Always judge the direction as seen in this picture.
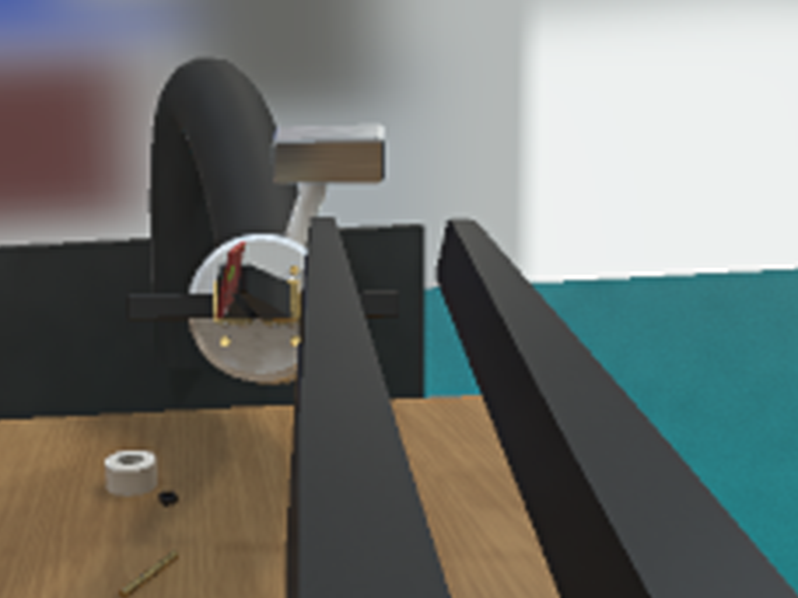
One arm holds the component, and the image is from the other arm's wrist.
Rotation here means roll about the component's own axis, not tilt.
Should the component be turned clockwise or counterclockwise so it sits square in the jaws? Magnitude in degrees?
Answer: 14° counterclockwise
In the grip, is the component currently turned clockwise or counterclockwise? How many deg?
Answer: 14° clockwise
